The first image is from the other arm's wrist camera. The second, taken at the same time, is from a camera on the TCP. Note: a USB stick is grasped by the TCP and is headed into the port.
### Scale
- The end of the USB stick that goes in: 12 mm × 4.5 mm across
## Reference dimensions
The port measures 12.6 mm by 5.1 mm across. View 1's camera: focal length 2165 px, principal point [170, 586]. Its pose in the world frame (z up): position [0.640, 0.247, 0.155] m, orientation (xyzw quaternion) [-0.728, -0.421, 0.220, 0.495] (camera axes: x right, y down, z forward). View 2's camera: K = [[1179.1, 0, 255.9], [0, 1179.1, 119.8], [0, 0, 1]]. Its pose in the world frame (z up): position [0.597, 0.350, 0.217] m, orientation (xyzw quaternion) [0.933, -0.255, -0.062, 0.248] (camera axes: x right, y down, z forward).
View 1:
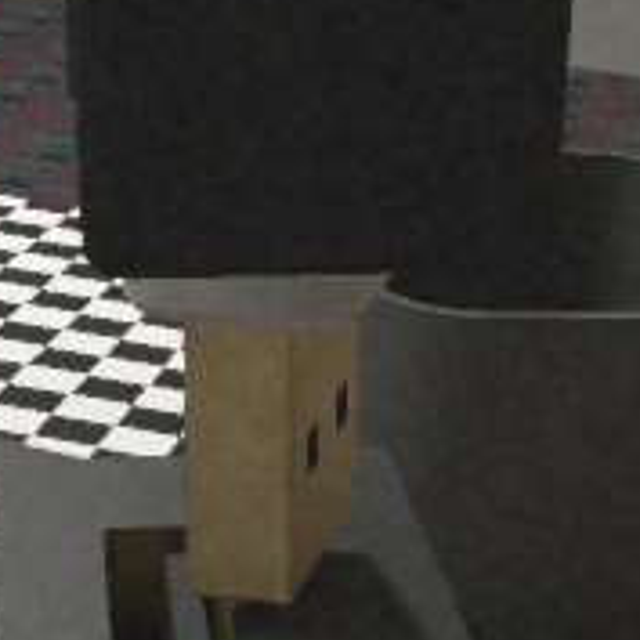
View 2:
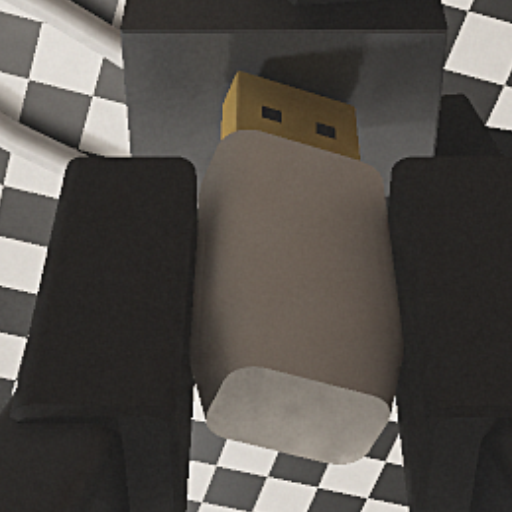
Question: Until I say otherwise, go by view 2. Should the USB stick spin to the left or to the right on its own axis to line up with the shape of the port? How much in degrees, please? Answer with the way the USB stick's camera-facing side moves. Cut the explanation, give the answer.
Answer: Left, 20°
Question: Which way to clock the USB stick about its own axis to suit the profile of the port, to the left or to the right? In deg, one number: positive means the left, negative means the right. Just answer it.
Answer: 20
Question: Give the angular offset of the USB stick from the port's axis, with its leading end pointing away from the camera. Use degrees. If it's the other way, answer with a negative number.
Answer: 0
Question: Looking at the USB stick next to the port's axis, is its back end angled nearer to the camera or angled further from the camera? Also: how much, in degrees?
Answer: 0°
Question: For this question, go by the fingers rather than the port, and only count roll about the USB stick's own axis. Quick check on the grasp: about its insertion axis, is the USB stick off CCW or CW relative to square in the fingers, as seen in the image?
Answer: CW
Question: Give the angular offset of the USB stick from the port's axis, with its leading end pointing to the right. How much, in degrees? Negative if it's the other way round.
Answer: 0
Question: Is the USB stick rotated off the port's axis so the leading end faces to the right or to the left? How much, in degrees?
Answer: 0°
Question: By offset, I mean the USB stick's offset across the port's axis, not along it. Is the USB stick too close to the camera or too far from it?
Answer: Too close
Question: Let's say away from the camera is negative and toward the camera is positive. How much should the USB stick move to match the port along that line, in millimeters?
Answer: -4.7 mm
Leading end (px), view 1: [274, 547]
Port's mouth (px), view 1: [165, 581]
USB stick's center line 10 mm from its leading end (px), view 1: [275, 323]
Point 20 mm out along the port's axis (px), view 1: [158, 117]
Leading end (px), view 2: [288, 105]
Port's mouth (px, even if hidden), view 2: [287, 135]
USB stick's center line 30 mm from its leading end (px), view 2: [295, 335]
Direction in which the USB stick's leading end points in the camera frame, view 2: [0.01, -0.59, 0.81]
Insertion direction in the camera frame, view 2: [0.01, -0.59, 0.81]
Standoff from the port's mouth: 1.4 mm
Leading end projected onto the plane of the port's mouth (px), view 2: [288, 96]
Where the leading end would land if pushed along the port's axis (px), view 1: [274, 577]
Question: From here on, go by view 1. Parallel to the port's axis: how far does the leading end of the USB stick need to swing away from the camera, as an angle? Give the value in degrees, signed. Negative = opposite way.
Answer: 0
